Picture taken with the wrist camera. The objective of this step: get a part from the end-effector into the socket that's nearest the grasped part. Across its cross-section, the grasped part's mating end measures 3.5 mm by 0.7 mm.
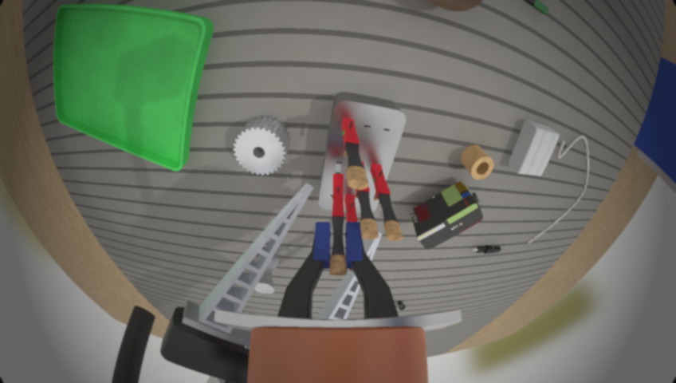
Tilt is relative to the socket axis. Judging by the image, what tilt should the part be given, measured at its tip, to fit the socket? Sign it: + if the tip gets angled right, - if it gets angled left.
-2.4°

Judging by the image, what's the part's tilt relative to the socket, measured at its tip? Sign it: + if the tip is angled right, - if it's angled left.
2.4°

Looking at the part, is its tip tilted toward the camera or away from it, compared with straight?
toward

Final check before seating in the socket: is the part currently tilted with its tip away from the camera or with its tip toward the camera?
It is tilted with its tip 13.5° toward the camera.

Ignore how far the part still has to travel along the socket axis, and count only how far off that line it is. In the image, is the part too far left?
Yes

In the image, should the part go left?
No
